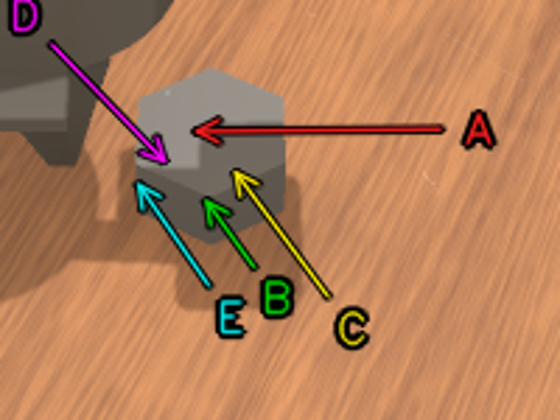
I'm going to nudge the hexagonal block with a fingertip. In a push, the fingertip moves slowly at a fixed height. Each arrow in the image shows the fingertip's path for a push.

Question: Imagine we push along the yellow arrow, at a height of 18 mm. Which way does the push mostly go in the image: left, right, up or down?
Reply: up

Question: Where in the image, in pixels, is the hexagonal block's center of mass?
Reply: (211, 154)

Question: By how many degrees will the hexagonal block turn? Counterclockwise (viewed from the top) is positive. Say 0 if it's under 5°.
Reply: 0
